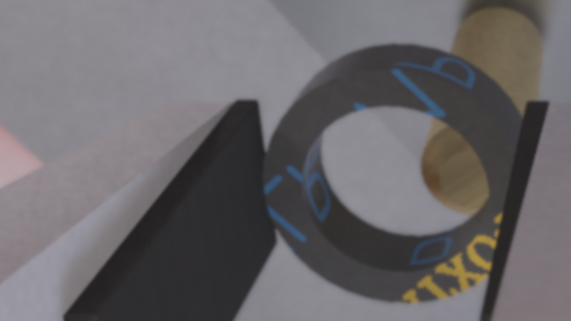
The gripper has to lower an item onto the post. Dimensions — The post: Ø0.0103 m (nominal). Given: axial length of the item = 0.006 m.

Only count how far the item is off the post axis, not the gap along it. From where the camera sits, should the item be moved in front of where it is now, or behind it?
behind
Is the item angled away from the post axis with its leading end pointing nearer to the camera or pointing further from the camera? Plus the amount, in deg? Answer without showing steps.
3 degrees further
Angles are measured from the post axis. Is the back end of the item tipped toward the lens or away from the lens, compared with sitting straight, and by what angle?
Toward the lens, 3°
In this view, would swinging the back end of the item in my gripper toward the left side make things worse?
Yes
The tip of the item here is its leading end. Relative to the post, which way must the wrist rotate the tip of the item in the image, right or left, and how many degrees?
Left, 3 degrees
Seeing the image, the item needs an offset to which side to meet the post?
The right
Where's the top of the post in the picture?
(474, 180)
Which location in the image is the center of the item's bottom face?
(409, 158)
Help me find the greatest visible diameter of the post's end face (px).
69
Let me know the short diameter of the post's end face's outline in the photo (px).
58
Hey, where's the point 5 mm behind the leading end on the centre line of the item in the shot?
(398, 185)
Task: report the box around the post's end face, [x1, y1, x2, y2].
[439, 150, 508, 209]
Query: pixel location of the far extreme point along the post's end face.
(466, 208)
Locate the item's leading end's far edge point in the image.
(386, 261)
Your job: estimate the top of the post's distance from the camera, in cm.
10.8 cm
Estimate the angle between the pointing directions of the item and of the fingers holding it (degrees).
1
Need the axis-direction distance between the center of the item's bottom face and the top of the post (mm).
3.7
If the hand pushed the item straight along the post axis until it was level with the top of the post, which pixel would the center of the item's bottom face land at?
(415, 138)
